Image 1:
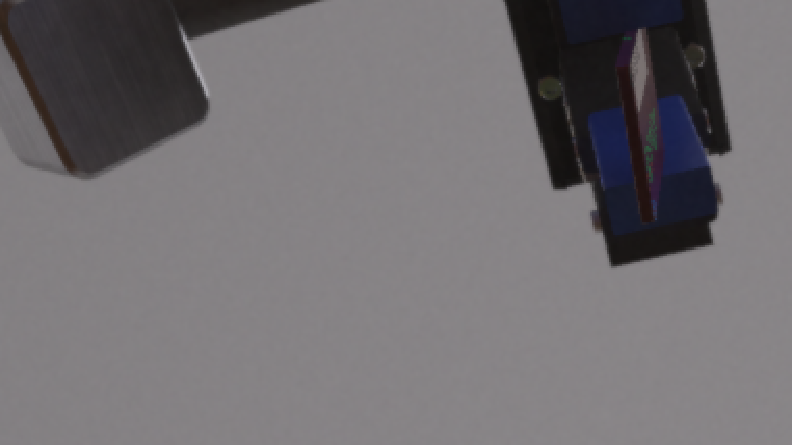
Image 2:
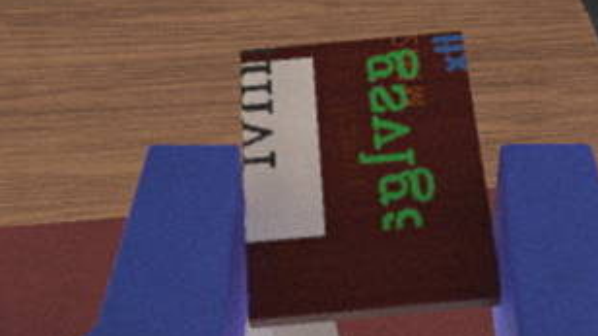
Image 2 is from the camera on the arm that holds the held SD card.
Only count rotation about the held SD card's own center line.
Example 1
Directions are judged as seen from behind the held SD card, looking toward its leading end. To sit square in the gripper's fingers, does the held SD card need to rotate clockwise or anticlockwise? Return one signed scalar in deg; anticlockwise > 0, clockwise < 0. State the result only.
-2

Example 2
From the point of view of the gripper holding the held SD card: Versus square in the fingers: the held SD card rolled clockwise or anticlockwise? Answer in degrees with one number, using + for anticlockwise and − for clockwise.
2

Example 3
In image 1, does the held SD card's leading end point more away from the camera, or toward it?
Toward
